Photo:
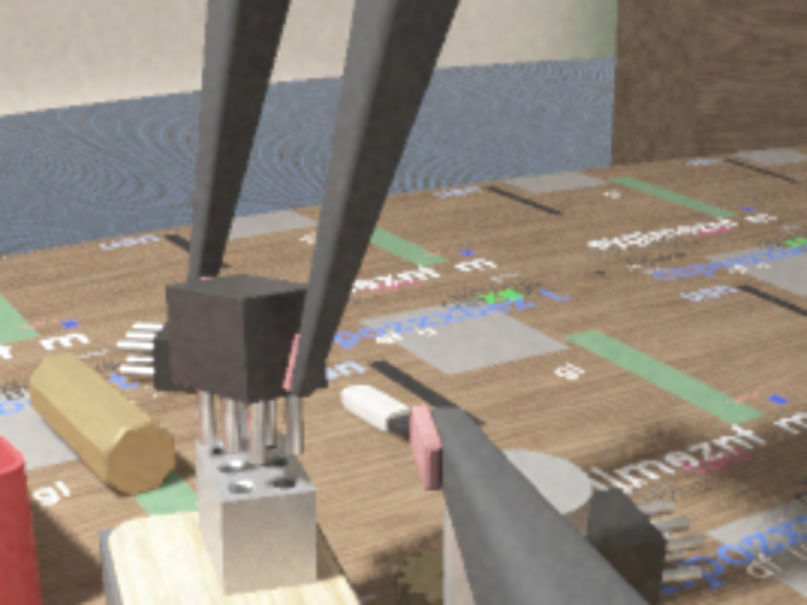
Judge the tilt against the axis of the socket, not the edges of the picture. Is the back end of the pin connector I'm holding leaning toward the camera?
No.
